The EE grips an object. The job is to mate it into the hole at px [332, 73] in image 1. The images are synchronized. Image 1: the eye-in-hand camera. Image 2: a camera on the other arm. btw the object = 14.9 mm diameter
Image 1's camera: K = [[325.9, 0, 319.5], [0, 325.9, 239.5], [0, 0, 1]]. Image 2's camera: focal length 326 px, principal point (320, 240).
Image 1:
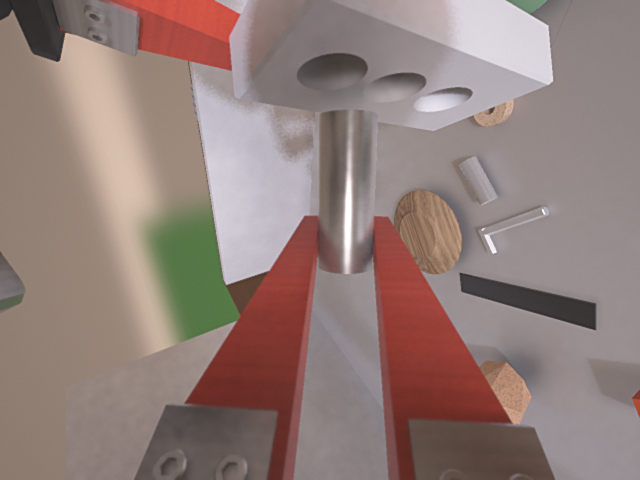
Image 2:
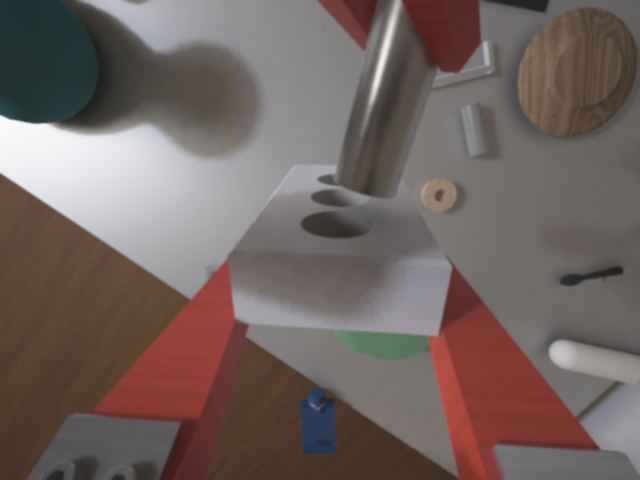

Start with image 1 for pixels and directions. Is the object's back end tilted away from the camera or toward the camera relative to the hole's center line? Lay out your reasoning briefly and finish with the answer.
If it were straight, the object would be seen about 70° from end-on
It's seen about 80° from end-on
Its back end leans 80 - 70 = 10° away from the camera, so its tip points toward the camera
Answer: Away

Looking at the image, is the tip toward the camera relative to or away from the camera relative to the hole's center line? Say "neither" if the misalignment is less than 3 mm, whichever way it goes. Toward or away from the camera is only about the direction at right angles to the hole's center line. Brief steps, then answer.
Image 1: tip at (348, 115), hole at (332, 73)
Image 2: tip at (364, 186), hole at (336, 223)
Let g be the gap along the axis, d the offset away from image 1's camera, and s the offset to the right in image 1
s ≈ 2.9 mm
In image 1 it looks 9.9 mm out along the axis: 0.89 g + 0.45 d - 0.01 s = 9.9
In image 2 it looks 6.2 mm across the axis (right is positive): 0.8 d - 0.59 s = 6.2
Solving: g = 6.2 mm, d = 9.9 mm
Answer: Away

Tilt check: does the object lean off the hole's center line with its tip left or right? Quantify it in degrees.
Right, 6°

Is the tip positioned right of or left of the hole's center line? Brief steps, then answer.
Tip at (348, 115), hole at (332, 73)
Gap along the axis ≈ 6.1 mm
Pushed straight in, it lands at (345, 91)
Its miss has a component of 12.1 px right
Scale that way ≈ 4.22 px/mm
Offset = 12.1 / 4.22 = 2.9 mm
Answer: Right
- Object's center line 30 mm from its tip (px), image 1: (345, 232)
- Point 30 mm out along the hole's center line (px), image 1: (343, 207)
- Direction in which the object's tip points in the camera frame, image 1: [0.00, -0.98, -0.19]
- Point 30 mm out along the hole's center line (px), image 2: (342, 69)
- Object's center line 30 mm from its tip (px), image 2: (406, 40)
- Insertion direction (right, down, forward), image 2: [-0.01, 0.91, 0.42]
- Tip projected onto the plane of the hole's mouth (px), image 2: (363, 211)
